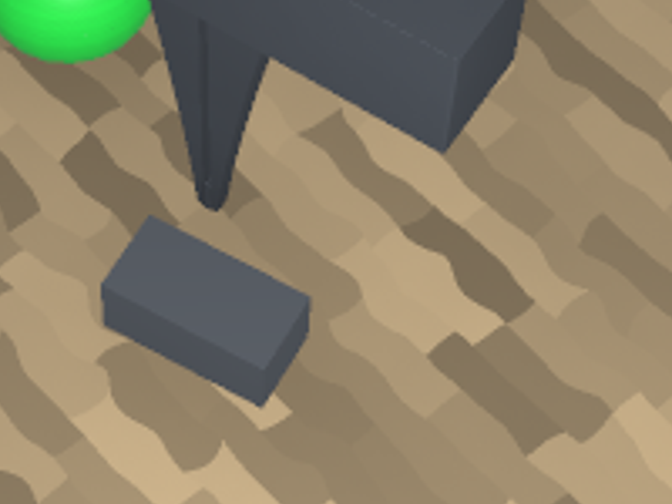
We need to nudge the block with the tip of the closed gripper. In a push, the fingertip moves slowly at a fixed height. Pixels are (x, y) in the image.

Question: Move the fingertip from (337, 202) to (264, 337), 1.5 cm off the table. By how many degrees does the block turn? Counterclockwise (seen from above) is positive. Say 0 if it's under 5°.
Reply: -26
